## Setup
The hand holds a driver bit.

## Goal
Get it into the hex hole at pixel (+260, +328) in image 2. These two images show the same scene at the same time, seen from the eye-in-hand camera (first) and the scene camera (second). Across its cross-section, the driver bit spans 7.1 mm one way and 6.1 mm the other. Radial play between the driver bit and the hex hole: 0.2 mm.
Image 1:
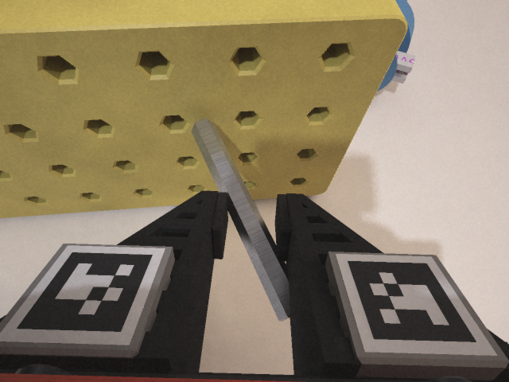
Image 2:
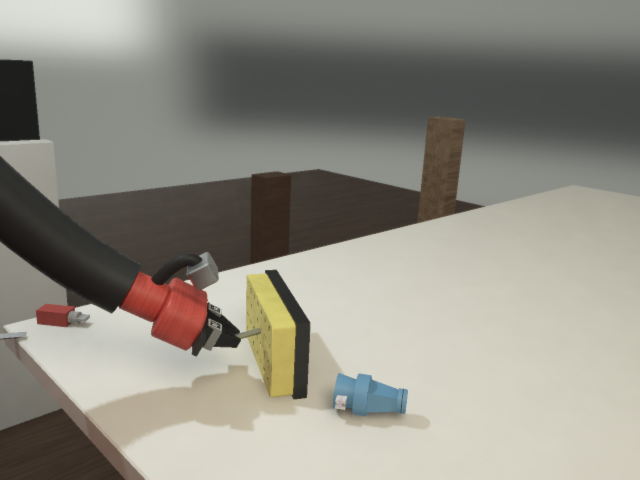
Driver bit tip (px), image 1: [201, 126]
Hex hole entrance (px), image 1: [174, 124]
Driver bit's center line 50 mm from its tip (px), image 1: [279, 284]
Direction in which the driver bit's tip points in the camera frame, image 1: [-0.42, -0.81, 0.40]
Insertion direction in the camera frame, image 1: [-0.09, -0.88, 0.46]
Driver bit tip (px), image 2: [259, 330]
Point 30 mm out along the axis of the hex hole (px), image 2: [235, 331]
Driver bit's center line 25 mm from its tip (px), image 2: [240, 336]
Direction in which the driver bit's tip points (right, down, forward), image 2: [0.80, -0.15, 0.58]
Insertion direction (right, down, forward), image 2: [0.96, -0.04, 0.29]
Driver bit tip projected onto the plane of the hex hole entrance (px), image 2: [262, 330]
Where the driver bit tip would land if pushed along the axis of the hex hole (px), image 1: [201, 118]

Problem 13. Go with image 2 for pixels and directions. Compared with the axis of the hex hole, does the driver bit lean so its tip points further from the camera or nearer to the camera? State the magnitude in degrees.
Further, 18°

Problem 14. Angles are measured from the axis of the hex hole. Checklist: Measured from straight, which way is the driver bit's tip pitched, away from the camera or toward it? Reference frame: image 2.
The tip is pitched 18° away from the camera.

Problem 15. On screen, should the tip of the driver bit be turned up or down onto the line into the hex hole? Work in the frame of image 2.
down

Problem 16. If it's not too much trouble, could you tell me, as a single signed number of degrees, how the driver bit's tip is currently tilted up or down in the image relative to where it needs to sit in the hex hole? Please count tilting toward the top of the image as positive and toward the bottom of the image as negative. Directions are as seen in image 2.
+10°

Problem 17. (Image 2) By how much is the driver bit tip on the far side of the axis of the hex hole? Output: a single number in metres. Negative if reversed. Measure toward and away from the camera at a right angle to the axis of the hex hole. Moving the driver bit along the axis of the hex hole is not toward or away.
-0.0087

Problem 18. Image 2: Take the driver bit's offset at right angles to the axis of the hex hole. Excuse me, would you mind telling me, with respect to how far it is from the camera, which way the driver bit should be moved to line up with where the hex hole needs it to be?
Farther from the camera

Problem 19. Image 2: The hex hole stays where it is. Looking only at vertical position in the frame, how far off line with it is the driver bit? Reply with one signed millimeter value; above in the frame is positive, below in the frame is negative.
-1.8 mm

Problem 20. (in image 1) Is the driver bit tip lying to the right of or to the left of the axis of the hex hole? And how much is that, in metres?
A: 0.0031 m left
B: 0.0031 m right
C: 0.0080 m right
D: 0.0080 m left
C

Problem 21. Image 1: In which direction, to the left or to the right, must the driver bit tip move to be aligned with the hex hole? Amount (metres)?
Left, 0.0080 m
